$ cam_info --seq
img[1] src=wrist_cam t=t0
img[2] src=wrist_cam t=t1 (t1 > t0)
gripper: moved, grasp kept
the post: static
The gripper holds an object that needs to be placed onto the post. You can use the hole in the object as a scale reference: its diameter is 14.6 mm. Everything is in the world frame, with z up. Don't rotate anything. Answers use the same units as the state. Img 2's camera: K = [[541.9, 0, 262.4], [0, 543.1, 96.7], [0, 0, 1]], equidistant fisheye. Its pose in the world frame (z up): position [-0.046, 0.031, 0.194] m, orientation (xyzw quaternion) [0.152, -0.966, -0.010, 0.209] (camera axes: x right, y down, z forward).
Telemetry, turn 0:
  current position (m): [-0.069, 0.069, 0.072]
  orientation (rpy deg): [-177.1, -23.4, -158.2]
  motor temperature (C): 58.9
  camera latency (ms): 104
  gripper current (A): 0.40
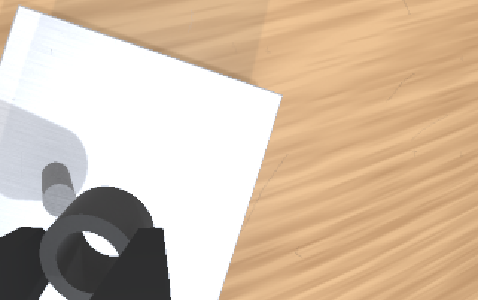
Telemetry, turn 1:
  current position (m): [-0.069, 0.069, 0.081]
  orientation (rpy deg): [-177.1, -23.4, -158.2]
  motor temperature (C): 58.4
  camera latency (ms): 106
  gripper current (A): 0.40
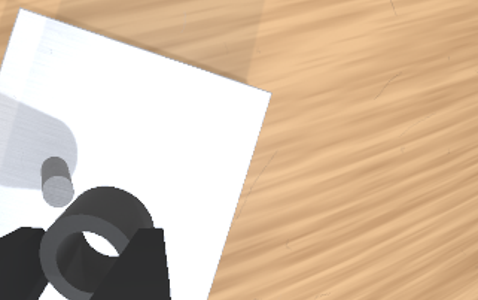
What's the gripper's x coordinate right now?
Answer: -0.069
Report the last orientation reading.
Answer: [-177.1, -23.4, -158.2]
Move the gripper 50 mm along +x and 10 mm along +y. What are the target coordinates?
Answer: [-0.019, 0.079, 0.081]
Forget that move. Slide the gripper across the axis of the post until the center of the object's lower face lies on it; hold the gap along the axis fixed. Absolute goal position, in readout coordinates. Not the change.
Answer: [-0.057, 0.069, 0.081]
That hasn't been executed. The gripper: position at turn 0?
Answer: [-0.069, 0.069, 0.072]
